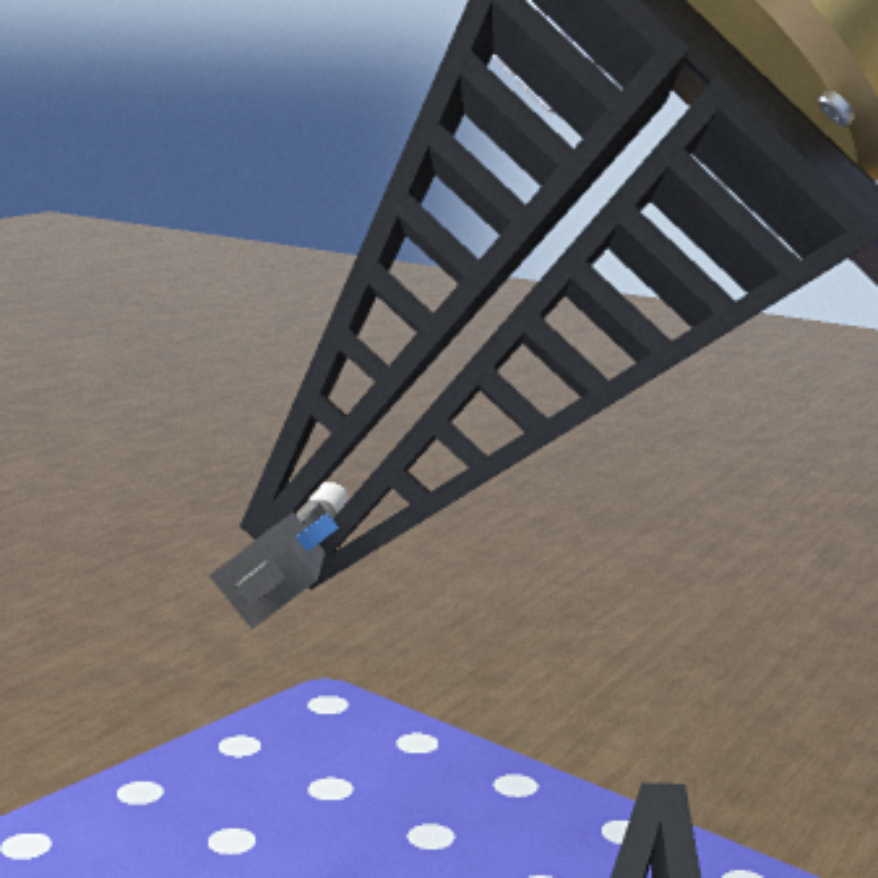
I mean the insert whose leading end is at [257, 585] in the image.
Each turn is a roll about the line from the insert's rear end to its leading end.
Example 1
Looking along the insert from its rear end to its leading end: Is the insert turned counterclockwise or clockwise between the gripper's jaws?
Counterclockwise

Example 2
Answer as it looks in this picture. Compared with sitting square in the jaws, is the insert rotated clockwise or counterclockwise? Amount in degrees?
11 degrees clockwise
